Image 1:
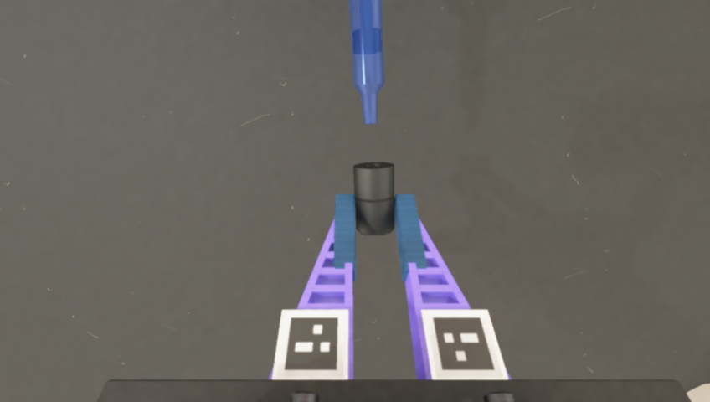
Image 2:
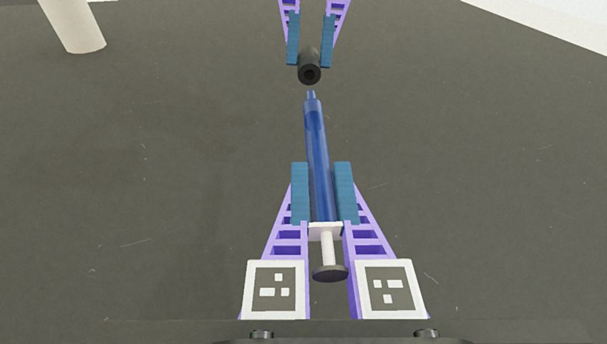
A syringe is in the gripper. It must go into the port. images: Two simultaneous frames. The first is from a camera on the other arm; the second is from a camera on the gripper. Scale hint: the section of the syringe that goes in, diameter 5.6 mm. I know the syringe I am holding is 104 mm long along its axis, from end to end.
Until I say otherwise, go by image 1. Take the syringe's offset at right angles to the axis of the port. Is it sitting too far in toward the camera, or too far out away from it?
Too far out away from it
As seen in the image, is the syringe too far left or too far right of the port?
Too far left
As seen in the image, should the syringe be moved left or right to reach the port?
Right
